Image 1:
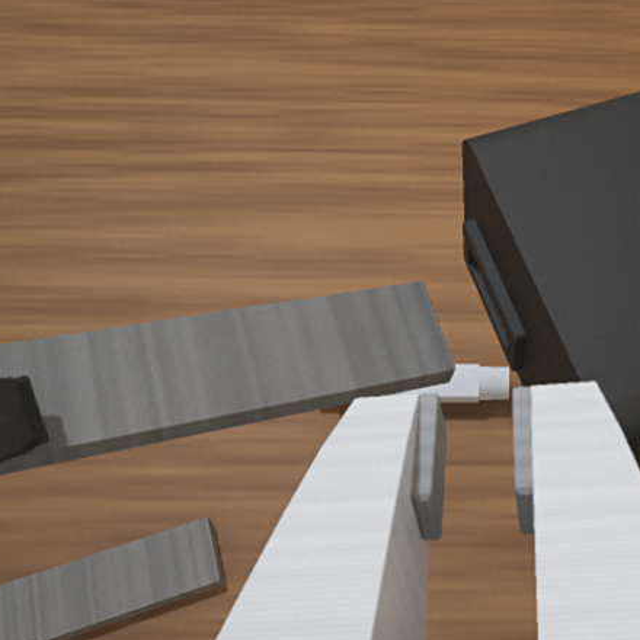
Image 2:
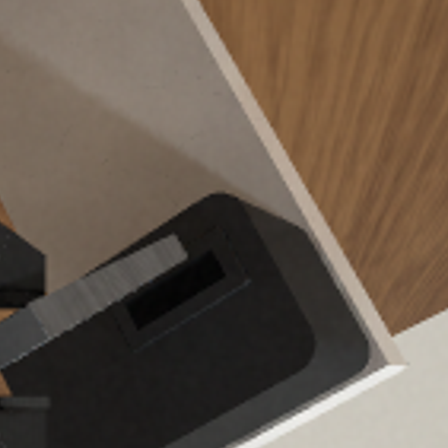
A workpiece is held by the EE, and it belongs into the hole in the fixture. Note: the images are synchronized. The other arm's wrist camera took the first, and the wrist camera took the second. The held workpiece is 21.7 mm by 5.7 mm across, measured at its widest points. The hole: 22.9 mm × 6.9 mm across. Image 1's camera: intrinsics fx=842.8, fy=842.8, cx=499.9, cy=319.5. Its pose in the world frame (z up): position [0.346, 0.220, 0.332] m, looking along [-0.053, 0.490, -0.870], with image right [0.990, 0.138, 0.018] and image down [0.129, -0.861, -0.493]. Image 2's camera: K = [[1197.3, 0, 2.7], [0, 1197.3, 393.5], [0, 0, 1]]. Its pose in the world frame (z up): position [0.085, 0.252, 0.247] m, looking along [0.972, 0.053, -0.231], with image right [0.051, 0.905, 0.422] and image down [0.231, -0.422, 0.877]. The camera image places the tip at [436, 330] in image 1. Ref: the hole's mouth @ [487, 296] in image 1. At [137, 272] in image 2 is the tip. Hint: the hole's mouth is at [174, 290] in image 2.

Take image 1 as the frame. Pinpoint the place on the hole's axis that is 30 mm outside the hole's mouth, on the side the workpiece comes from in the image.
[346, 340]
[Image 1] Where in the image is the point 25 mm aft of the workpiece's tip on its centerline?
[317, 352]
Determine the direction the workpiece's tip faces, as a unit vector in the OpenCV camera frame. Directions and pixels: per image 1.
[0.90, -0.16, 0.41]
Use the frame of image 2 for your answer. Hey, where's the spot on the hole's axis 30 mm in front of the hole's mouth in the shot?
[119, 278]
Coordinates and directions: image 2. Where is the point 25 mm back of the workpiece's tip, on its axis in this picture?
[104, 289]
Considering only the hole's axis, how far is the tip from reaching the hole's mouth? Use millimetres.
12 mm
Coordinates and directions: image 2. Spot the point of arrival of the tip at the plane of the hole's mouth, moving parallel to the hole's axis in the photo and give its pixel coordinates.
[158, 276]
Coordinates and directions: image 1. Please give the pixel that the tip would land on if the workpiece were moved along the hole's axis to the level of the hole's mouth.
[489, 313]
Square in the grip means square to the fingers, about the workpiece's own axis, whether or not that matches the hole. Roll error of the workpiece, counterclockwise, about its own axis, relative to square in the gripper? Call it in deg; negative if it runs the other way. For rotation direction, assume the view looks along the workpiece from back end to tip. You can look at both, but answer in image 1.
28
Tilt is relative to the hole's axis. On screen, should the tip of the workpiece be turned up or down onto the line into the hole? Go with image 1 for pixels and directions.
up
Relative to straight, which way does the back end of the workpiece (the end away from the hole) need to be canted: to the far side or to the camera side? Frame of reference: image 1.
Far side
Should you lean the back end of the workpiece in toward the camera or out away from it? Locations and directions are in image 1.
away
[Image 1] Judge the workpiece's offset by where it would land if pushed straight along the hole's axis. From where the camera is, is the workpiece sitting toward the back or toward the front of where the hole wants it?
back
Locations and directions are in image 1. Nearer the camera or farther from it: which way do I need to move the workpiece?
Nearer the camera.
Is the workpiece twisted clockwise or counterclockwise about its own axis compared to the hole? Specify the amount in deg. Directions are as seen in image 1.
1° clockwise
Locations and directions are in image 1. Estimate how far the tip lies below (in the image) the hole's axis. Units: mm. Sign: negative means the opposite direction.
4
